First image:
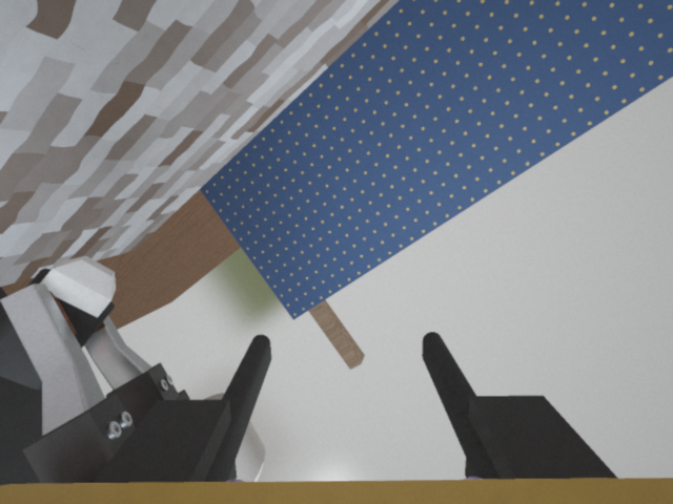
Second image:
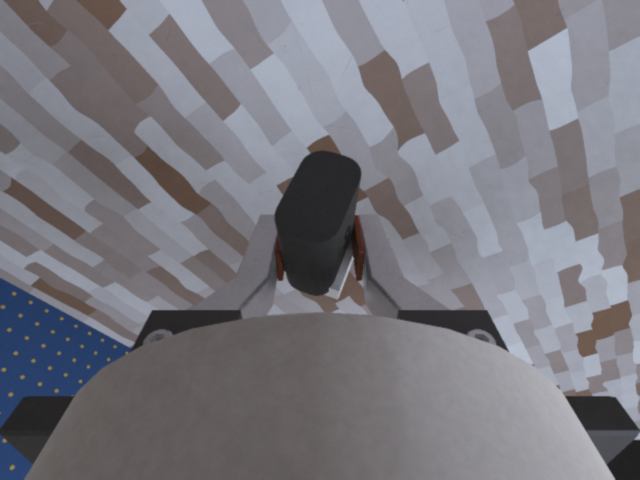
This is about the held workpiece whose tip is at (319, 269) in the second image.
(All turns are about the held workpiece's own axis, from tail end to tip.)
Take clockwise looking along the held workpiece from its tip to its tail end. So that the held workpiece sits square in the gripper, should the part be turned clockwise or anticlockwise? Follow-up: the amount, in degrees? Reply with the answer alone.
Clockwise, 21.2°

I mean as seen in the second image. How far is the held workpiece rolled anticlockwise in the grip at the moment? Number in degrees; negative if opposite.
-21.2

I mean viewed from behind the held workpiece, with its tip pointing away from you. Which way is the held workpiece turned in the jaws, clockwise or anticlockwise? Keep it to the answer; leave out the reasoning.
Clockwise

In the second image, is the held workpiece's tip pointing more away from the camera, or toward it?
Away

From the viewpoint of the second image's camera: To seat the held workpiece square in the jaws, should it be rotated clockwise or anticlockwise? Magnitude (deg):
Anticlockwise, 21.2°
